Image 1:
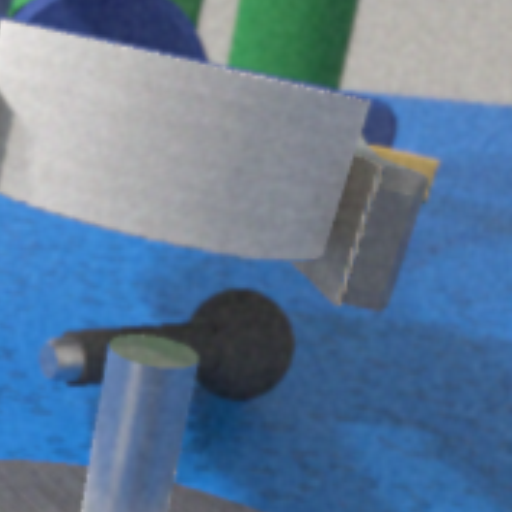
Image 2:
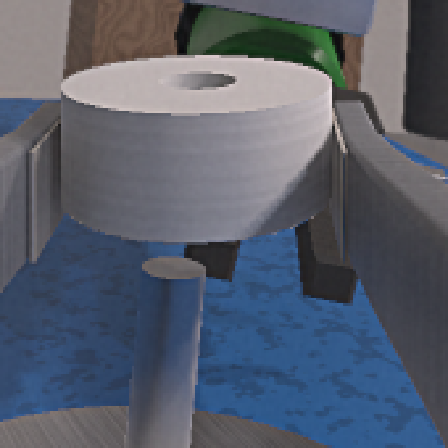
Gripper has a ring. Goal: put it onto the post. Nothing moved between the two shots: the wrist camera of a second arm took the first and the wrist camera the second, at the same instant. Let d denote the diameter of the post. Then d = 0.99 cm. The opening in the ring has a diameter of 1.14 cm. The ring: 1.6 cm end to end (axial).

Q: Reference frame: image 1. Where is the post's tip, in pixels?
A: x=153, y=351

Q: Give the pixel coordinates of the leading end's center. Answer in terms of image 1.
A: x=144, y=210

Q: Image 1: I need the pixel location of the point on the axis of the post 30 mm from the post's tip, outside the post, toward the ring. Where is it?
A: x=205, y=70

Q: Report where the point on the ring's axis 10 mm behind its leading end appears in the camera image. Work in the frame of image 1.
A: x=167, y=119

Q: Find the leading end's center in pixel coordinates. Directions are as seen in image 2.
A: x=197, y=191

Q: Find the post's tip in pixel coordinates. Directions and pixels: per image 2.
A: x=174, y=267

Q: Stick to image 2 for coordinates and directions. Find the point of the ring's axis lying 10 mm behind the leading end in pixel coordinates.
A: x=197, y=123

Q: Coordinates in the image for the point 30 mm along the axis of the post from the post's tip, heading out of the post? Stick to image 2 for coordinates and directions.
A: x=192, y=71

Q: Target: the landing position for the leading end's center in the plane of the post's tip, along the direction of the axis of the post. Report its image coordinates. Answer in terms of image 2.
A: x=189, y=286

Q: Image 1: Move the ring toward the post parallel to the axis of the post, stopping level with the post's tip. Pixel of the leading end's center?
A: x=124, y=326

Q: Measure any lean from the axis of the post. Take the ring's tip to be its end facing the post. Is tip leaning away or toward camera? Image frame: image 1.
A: toward

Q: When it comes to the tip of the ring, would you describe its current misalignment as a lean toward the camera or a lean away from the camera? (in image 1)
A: Toward

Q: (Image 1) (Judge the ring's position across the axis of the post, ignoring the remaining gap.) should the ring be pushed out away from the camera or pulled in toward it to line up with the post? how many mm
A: pulled in toward the camera, 6.8 mm

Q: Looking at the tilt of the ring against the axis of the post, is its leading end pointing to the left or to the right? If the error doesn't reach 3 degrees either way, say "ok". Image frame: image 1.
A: Left

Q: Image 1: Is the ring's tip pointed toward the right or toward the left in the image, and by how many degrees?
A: Toward the left, 4°

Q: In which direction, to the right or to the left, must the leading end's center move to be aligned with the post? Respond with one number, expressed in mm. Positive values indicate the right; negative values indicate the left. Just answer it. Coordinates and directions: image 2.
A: -2.5
